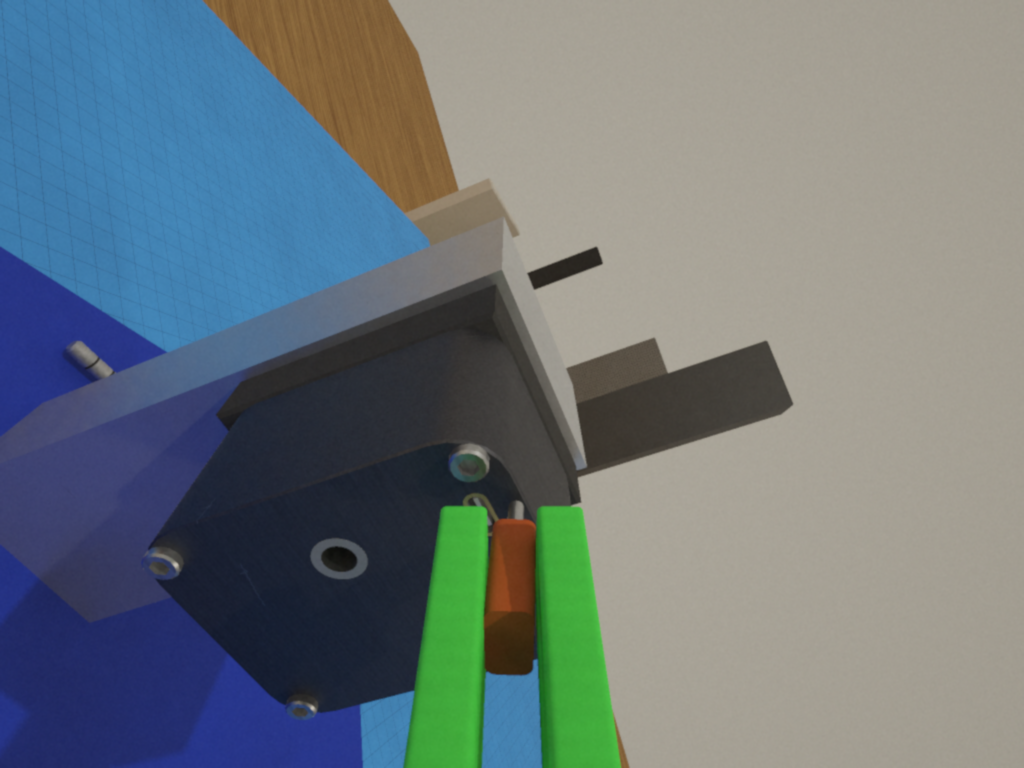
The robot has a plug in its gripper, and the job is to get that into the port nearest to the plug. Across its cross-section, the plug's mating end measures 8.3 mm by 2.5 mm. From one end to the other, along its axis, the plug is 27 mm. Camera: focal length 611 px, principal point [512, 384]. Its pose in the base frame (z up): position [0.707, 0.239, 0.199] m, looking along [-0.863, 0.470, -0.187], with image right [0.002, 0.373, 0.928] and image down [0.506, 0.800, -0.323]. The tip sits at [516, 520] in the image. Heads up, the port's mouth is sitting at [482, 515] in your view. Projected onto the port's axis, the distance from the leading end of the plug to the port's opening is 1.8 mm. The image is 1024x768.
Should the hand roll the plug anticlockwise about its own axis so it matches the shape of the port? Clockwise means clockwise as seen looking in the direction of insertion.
yes
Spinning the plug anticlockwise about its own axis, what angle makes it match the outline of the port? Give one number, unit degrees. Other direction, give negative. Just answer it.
21.9
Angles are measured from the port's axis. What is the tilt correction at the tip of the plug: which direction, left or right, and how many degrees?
Left, 2.7°
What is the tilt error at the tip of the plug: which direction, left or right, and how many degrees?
Right, 2.7°
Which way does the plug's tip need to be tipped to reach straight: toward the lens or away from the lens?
Toward the lens, by 7.1°.
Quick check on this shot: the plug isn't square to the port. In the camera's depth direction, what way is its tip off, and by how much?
Away from the camera, 7.1°
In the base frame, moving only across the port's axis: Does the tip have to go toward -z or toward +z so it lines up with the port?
-z
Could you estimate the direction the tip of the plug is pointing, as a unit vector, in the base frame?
[-0.99, 0.13, -0.01]
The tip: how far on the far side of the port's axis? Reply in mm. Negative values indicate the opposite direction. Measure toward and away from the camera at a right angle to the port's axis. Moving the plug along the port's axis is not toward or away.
-1
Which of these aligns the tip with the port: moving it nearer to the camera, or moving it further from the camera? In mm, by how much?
1 mm further
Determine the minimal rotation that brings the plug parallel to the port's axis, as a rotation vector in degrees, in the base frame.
[0, 0, 8]
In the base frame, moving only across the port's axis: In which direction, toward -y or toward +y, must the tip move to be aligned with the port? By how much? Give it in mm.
2 mm -y
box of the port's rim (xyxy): [467, 496, 497, 532]
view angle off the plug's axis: 35.8°
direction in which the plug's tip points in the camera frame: [0.04, -0.39, 0.92]
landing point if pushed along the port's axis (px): [515, 513]
